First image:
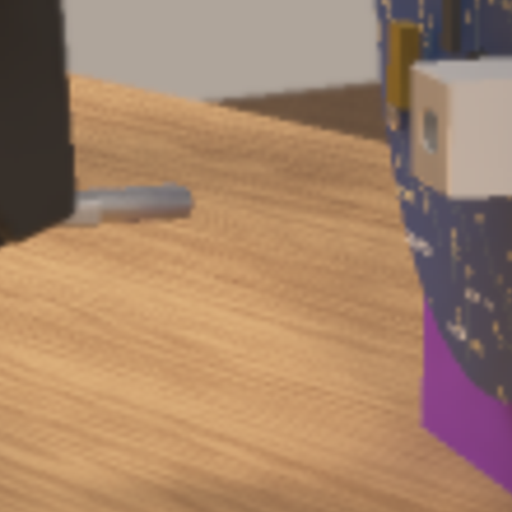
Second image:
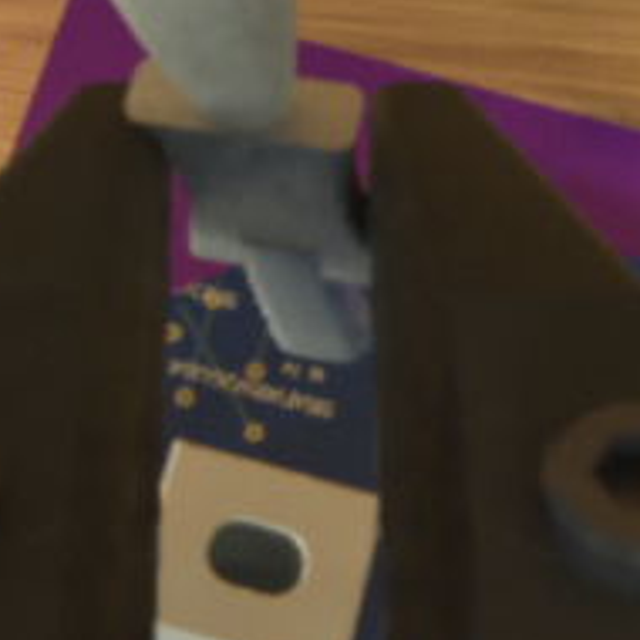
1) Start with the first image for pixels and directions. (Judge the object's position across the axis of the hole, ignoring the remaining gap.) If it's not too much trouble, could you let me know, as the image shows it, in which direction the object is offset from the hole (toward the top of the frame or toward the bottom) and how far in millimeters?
Toward the bottom of the frame, 6 mm
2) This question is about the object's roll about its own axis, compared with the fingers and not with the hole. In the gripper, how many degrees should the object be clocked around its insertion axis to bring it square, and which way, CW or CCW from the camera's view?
14° CCW
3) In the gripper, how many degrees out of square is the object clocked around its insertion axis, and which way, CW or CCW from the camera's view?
14° CW
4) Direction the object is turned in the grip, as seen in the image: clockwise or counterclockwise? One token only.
clockwise
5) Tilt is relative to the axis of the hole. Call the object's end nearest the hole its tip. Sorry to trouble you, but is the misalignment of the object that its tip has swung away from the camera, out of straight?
Yes
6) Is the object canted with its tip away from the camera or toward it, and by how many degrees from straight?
Tip away from the camera, 13°
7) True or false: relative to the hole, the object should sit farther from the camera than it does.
False
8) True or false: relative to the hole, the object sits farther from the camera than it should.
True
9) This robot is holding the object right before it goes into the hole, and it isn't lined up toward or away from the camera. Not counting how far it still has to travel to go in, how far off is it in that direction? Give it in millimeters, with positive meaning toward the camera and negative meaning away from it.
-1 mm
